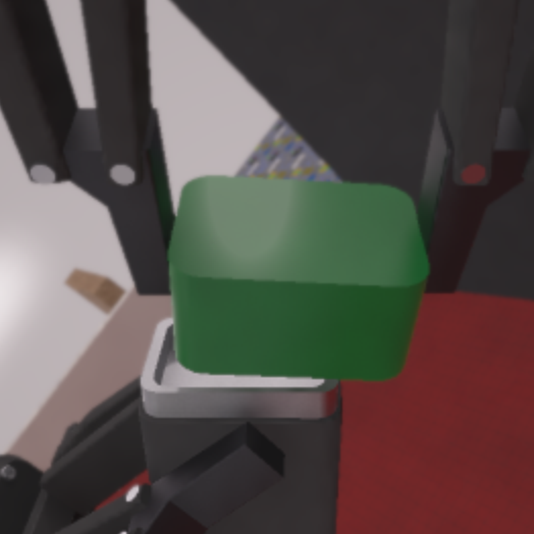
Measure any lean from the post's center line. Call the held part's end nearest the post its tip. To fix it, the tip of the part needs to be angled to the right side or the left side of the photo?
It needs to be angled to the right side.

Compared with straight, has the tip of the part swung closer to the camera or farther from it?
farther

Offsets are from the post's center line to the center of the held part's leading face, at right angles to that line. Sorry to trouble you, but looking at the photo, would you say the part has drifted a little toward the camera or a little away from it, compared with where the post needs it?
toward

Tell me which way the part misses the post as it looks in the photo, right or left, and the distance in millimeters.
Right, 12.8 millimeters

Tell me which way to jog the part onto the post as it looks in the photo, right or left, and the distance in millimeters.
Left, 12.8 millimeters
